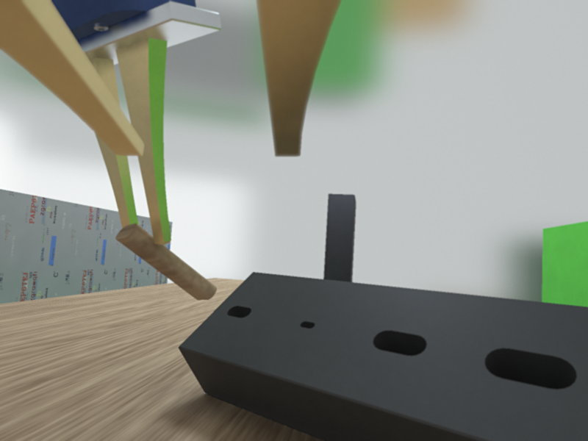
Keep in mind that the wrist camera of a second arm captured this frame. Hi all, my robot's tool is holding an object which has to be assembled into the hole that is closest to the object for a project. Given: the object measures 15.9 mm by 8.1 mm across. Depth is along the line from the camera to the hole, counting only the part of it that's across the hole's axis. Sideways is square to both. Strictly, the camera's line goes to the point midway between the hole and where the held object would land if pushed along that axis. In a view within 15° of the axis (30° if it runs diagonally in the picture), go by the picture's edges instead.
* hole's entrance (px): (239, 311)
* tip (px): (206, 293)
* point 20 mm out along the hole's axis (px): (225, 282)
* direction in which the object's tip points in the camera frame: [0.59, 0.63, 0.51]

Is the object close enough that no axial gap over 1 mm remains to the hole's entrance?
no
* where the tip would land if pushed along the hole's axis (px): (223, 326)
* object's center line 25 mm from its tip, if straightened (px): (185, 252)

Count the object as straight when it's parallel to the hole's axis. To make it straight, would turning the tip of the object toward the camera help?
Yes

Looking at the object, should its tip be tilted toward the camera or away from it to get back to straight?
toward

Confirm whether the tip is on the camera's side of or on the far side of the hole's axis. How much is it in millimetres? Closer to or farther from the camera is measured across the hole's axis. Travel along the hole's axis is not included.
5 mm to the camera's side

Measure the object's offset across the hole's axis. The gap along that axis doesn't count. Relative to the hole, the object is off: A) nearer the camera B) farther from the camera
A

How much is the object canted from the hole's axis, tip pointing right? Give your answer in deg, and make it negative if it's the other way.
21.0
